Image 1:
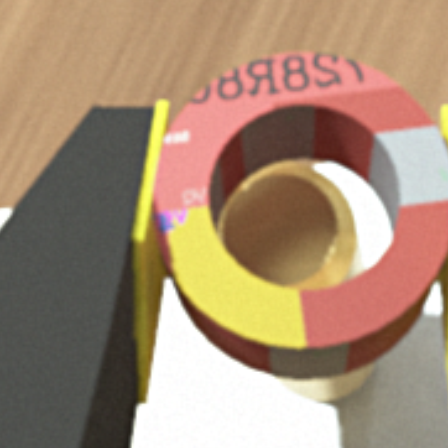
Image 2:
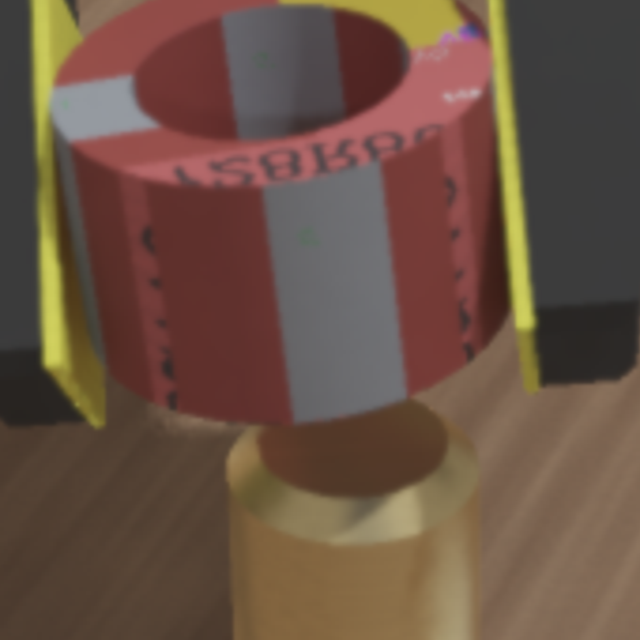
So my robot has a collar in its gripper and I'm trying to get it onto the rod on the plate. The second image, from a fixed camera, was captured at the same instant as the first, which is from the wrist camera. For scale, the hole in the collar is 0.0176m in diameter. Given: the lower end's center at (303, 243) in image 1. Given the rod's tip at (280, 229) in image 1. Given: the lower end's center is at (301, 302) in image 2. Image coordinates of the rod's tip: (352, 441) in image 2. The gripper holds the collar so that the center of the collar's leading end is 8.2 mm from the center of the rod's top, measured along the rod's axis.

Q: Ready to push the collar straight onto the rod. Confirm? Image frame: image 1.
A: No. Swing the collar's back end 5° to the left and 2° further from the camera, pivoting on its lower end. Move the collar 1.8 mm to the left and 4.6 mm further from the camera. Then guide it straight on.
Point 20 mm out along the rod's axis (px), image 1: (259, 172)
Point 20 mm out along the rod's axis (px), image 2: (347, 175)
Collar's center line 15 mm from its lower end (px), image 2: (274, 100)
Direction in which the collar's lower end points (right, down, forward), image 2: [0.12, 0.88, 0.46]
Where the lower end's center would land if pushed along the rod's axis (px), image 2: (304, 407)
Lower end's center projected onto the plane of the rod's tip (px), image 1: (309, 263)
